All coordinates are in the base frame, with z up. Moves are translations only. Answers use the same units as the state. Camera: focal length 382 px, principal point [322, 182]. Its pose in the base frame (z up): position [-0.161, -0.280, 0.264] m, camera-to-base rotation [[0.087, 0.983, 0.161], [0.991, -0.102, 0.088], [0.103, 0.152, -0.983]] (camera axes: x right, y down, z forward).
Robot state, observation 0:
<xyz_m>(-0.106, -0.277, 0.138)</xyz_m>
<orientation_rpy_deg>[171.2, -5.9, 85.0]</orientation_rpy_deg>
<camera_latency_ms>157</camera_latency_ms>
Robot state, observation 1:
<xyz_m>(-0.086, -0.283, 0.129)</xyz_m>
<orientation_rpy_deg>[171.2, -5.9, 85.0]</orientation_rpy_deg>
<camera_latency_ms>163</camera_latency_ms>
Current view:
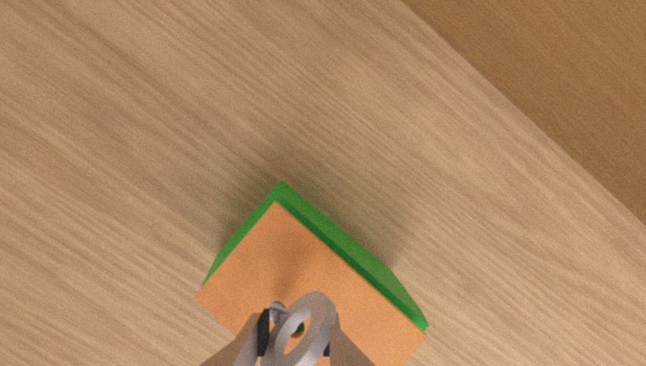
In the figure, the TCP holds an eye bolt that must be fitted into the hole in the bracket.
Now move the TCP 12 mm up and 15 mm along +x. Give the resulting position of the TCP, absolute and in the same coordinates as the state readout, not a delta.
(-0.071, -0.283, 0.141)

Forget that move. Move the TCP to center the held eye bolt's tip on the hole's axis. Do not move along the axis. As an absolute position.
(-0.076, -0.277, 0.132)

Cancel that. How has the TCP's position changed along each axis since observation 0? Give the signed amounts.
(0.020, -0.006, -0.009)
